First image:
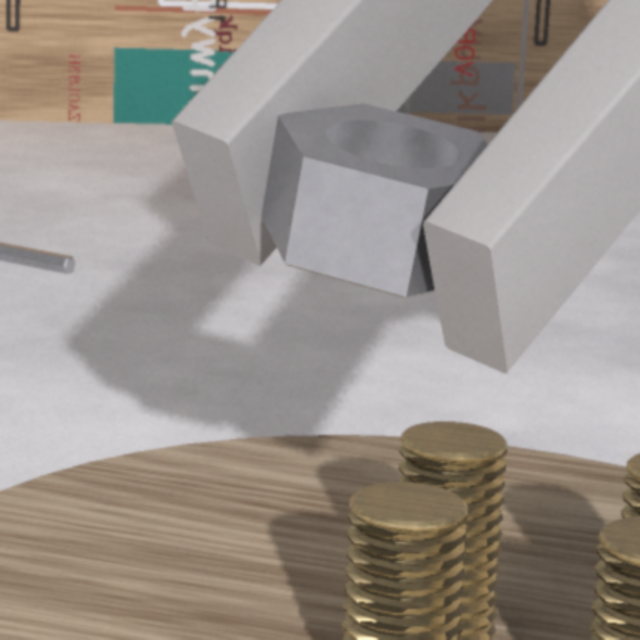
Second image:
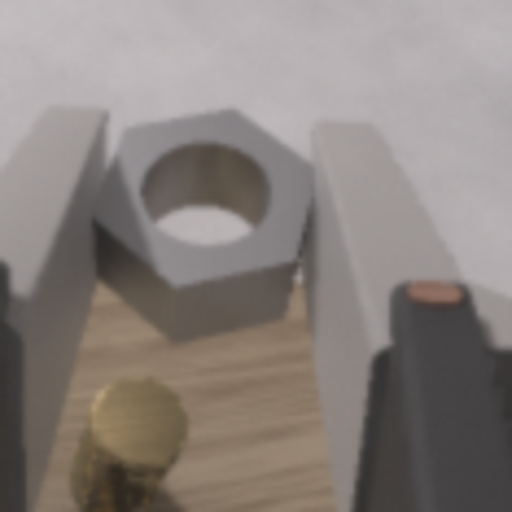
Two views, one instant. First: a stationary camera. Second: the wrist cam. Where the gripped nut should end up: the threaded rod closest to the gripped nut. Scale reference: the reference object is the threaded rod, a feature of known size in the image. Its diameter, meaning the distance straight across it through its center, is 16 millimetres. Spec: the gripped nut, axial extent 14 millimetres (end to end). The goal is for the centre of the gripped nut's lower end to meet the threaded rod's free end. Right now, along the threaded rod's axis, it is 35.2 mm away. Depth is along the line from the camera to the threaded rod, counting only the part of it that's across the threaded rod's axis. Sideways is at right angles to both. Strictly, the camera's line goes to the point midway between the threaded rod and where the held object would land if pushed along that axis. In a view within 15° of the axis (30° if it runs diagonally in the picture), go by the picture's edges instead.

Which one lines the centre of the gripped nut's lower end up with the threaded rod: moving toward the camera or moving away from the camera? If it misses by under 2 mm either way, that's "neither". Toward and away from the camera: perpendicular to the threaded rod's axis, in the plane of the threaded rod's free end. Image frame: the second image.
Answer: Toward
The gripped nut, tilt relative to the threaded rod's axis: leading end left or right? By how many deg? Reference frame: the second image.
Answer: 12° right
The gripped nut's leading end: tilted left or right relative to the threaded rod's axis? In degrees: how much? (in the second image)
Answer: 12° right
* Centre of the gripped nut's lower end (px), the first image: [373, 248]
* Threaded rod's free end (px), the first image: [408, 501]
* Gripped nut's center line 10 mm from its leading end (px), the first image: [388, 171]
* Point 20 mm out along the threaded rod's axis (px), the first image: [417, 353]
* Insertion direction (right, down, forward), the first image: [-0.03, 0.97, 0.24]
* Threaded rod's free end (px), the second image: [141, 420]
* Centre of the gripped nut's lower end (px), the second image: [202, 254]
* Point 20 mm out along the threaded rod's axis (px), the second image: [166, 366]
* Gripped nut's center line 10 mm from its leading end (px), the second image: [205, 209]
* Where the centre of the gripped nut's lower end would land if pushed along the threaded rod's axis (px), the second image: [153, 366]
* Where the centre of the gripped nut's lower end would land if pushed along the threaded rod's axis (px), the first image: [359, 519]
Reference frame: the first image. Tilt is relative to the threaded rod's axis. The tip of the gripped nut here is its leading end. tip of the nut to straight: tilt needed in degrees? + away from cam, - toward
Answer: -9°
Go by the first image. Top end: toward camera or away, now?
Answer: toward
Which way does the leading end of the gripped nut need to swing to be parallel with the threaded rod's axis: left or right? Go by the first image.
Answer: Right
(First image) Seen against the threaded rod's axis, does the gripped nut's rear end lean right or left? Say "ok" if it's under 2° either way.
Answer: Right
